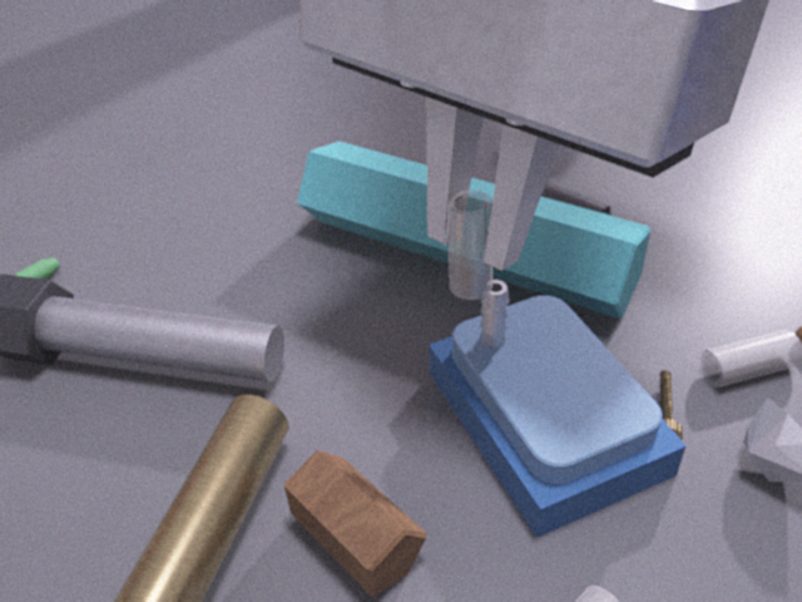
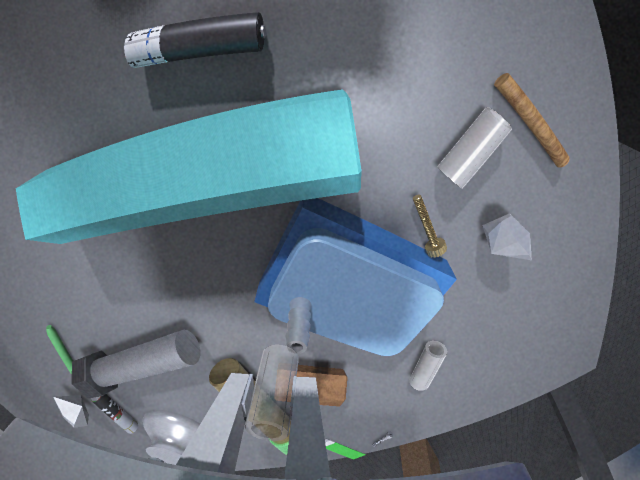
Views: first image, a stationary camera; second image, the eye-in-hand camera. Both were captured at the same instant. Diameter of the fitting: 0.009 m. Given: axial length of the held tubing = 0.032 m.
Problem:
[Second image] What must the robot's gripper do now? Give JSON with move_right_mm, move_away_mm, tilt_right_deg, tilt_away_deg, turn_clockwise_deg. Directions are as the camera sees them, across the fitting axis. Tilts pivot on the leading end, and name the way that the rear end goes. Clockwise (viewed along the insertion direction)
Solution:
{"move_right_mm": 5.4, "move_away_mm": -5.6, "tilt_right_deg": 3, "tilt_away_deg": 1, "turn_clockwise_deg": 0}
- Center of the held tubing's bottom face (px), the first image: [470, 286]
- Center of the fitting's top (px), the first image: [495, 287]
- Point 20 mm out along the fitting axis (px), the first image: [497, 237]
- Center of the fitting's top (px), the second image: [296, 347]
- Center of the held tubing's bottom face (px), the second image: [280, 356]
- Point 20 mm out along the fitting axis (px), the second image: [292, 393]
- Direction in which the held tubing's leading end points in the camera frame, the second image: [0.06, -0.49, 0.87]
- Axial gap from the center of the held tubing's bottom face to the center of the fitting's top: 0.5 mm
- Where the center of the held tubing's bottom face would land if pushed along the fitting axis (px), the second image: [280, 355]
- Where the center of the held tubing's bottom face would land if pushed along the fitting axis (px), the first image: [470, 287]
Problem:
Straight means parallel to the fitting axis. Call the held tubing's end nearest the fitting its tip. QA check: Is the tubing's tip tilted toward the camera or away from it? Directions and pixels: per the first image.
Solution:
The tip is tilted 2° toward the camera.
